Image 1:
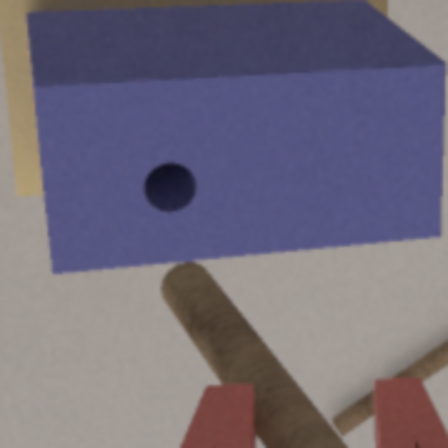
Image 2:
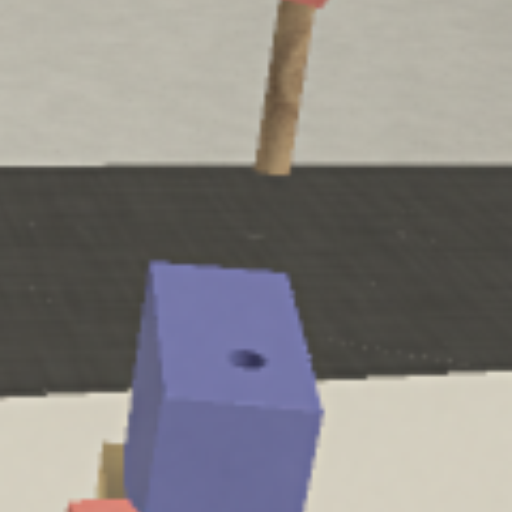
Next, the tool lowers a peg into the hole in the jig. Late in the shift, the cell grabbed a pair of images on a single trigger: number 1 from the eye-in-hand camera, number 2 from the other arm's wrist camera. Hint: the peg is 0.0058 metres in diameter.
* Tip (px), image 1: (186, 286)
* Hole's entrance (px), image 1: (170, 187)
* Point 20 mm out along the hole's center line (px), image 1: (190, 240)
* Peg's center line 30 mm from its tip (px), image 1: (279, 411)
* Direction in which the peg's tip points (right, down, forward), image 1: [-0.45, -0.36, 0.82]
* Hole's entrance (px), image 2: (246, 359)
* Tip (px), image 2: (271, 170)
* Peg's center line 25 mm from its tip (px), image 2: (294, 20)
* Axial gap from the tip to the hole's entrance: 37 mm
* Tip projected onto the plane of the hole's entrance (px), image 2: (238, 365)
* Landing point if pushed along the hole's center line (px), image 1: (149, 178)
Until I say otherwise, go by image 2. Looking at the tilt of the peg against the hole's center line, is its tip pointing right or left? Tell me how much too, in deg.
Right, 1°
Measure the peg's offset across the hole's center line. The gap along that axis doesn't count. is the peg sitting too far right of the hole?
no
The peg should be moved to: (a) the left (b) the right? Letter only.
b
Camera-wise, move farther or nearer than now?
Farther
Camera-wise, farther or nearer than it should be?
Nearer
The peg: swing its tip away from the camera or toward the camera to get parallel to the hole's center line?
Away
